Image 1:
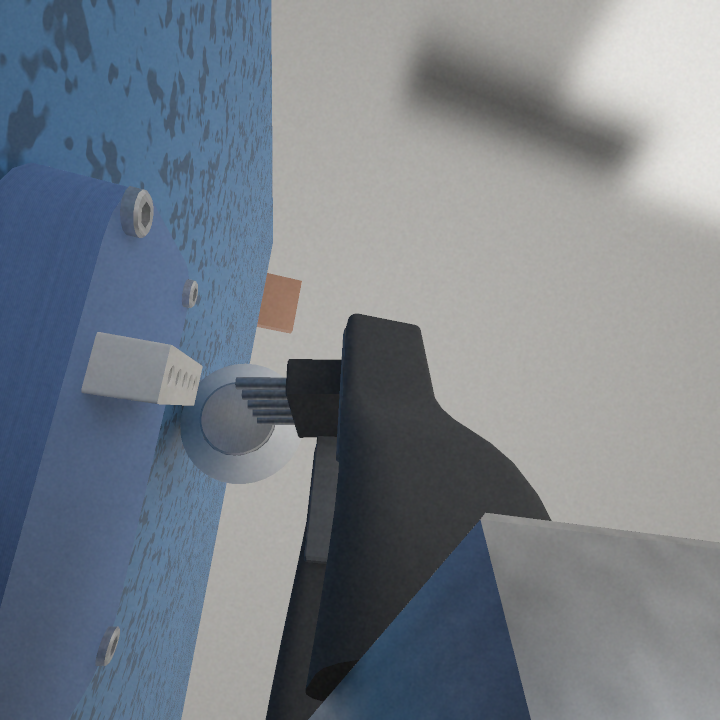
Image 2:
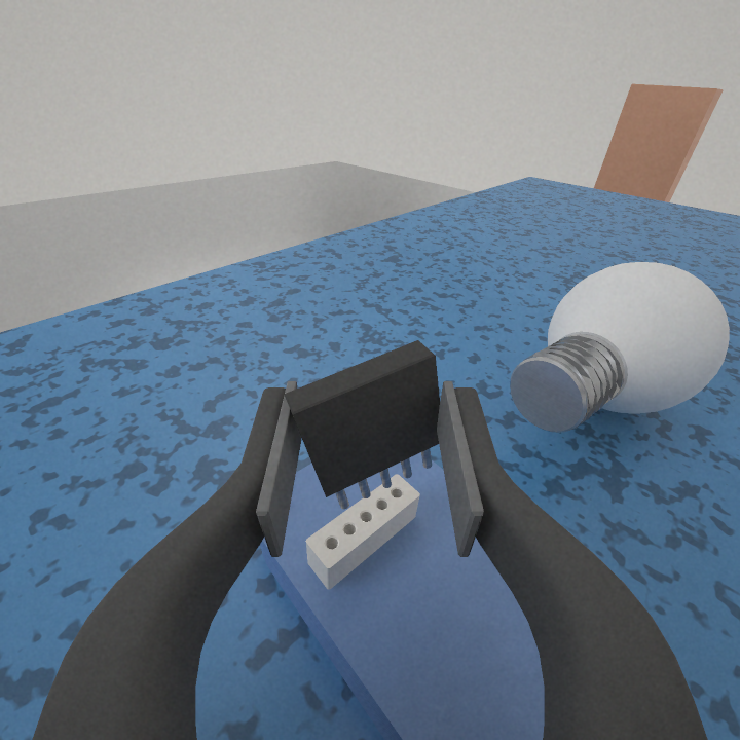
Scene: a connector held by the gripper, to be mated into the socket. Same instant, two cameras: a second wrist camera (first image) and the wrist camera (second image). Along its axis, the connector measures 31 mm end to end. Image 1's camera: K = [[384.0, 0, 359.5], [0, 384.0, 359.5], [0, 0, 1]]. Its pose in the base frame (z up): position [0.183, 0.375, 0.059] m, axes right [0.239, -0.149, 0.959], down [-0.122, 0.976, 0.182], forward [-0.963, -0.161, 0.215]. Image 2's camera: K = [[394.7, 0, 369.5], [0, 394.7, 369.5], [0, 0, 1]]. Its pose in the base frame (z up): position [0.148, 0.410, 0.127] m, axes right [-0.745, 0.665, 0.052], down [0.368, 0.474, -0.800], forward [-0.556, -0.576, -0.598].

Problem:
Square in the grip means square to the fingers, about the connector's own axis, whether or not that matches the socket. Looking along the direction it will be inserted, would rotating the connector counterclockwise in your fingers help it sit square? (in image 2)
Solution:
No

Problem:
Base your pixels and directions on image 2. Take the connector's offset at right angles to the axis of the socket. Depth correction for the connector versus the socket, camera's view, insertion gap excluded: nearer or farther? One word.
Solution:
nearer

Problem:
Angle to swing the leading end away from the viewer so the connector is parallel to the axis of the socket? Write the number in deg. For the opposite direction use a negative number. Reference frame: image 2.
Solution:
-1

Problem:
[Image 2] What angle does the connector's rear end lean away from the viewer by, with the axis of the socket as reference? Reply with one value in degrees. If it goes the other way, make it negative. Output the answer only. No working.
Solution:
-1
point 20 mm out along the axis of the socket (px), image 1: (298, 399)
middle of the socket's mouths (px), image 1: (184, 381)
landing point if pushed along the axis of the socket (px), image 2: (383, 514)
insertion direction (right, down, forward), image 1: [-0.96, -0.18, -0.22]
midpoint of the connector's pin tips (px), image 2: (387, 484)
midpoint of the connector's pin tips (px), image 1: (248, 403)
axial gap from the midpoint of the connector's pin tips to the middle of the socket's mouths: 11.2 mm
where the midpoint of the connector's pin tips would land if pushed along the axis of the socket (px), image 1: (185, 394)
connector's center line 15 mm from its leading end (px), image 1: (328, 404)
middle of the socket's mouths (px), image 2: (366, 516)
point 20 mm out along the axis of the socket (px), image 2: (371, 459)

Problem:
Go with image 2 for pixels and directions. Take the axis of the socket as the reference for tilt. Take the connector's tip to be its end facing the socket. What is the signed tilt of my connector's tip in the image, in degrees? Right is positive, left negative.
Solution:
13°
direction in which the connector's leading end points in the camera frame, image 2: [0.18, 0.79, 0.59]

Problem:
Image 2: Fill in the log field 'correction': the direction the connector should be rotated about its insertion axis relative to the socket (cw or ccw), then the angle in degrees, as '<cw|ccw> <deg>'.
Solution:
ccw 18

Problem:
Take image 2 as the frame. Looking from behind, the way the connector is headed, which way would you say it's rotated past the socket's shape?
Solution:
Clockwise.

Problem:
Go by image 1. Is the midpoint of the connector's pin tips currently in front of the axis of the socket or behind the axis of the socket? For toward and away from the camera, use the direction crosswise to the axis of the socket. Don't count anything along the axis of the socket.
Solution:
behind

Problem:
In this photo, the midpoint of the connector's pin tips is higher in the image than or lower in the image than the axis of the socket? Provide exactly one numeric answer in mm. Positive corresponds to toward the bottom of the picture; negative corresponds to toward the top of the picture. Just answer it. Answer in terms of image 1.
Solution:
2.3

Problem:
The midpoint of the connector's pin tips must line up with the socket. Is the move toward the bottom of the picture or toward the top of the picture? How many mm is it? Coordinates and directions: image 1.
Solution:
up, 2.3 mm
